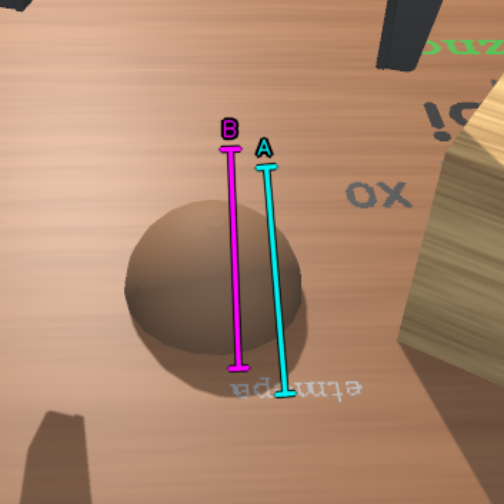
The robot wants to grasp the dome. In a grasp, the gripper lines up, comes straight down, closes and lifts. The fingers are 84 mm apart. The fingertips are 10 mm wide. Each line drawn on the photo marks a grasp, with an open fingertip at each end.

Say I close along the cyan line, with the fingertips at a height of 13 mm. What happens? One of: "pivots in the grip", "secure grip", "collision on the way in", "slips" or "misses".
slips
